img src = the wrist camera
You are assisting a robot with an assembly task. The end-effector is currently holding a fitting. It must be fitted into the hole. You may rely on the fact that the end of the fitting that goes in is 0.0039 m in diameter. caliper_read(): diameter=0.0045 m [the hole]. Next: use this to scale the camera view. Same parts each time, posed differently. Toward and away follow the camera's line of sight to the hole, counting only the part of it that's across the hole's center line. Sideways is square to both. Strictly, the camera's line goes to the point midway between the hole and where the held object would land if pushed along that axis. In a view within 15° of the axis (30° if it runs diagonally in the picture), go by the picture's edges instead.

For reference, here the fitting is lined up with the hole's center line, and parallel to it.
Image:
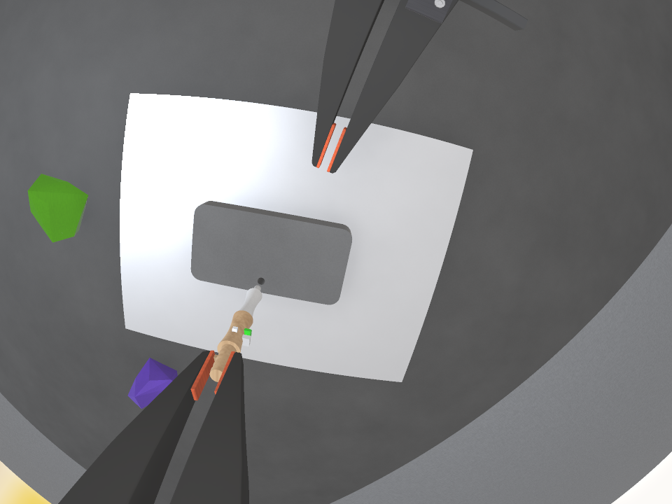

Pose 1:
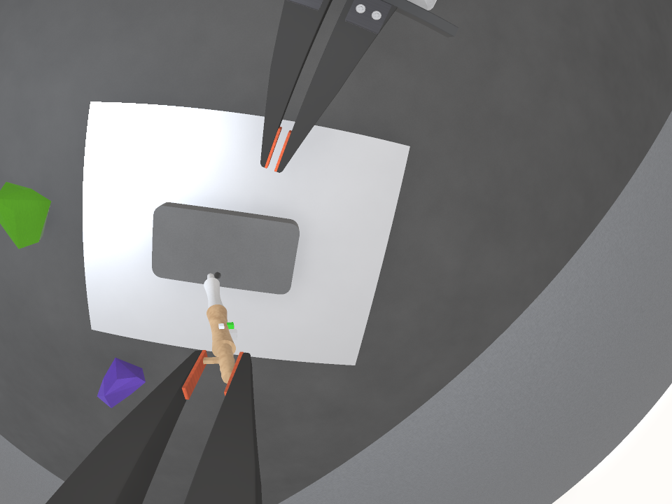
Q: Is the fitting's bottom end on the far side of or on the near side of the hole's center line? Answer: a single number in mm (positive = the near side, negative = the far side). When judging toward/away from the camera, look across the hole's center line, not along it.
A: 9.3
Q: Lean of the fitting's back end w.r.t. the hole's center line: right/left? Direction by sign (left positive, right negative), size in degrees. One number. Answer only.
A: -16
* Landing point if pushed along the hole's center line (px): [217, 260]

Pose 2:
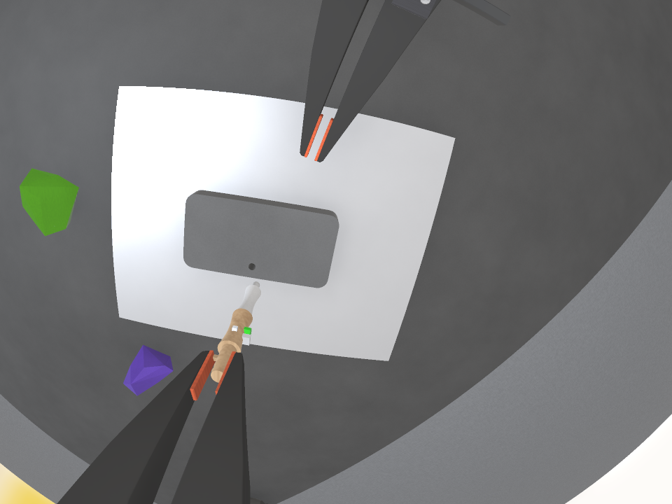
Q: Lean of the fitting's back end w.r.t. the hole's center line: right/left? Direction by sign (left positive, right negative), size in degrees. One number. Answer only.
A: 3
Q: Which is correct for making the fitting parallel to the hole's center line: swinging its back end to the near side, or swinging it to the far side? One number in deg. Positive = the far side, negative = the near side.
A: 0
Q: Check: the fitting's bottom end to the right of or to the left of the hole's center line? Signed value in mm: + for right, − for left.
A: 5.9
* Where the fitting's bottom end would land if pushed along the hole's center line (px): [261, 270]
